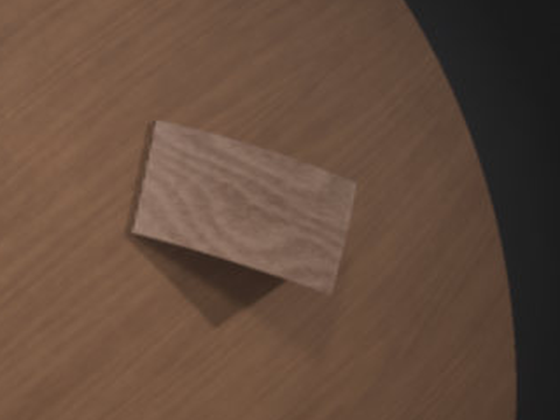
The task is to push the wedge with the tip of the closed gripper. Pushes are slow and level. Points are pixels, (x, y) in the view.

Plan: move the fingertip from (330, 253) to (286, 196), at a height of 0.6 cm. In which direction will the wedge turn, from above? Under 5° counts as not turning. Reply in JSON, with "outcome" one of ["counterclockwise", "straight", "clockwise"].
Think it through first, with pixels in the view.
In the view, it goes mostly up.
The center of mass is at (264, 212). Projected to the push's height, it's at (257, 212).
The push's line passes right of the center of mass.
Pushing up, right of the center of mass, turns it counterclockwise.
Answer: {"outcome": "counterclockwise"}
